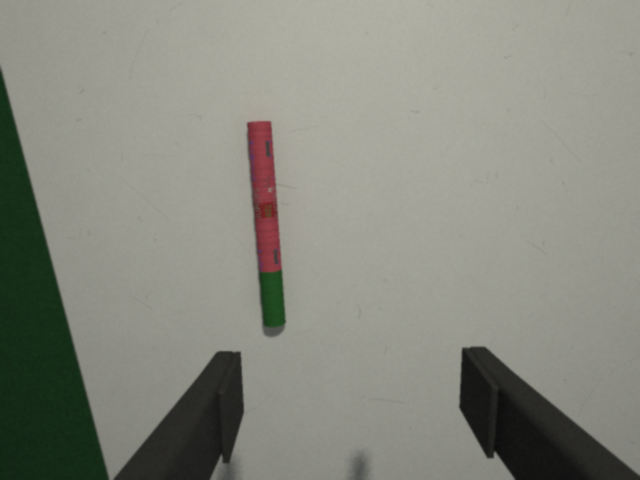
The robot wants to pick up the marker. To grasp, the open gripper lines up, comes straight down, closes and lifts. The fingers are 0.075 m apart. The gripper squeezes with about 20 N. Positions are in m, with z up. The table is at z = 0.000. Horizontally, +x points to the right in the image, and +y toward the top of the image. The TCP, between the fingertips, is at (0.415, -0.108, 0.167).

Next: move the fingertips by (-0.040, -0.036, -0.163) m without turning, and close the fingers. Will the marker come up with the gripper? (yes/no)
yes

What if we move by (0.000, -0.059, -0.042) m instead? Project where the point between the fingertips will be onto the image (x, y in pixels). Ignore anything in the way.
(343, 450)

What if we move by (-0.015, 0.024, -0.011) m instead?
(307, 303)
